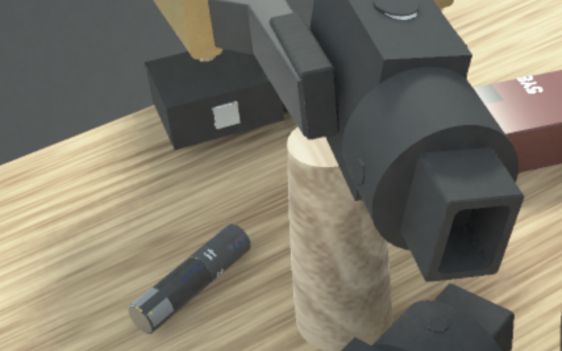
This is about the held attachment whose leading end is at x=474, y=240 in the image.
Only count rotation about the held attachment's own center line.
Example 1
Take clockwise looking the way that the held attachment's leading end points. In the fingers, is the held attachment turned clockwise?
no

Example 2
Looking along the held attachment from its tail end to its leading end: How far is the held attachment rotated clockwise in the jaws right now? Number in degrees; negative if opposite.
-11

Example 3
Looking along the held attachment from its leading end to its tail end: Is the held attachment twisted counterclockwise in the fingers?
no

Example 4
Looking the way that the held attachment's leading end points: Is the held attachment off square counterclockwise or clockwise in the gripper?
counterclockwise
